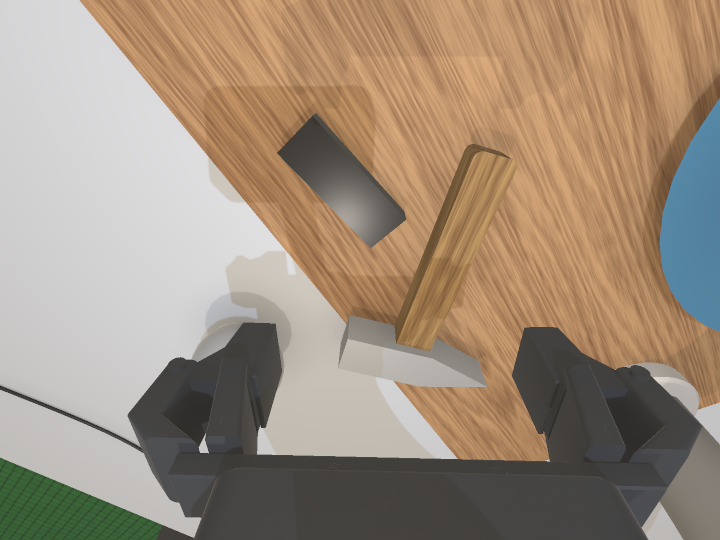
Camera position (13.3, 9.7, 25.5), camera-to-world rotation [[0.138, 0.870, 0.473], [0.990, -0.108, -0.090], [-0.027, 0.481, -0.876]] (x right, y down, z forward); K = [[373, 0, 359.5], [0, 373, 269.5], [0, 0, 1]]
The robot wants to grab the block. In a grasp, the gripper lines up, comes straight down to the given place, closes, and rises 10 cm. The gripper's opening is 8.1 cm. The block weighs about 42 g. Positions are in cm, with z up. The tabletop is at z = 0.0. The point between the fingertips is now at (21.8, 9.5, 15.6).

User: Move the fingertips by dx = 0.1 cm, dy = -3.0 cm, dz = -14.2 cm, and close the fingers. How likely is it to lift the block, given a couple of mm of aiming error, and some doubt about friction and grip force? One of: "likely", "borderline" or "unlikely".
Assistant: unlikely

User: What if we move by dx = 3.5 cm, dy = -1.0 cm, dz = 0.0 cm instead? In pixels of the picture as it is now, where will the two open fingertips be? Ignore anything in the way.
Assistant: (277, 419) and (486, 424)

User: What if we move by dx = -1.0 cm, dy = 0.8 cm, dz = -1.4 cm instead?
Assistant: (302, 298) and (528, 301)
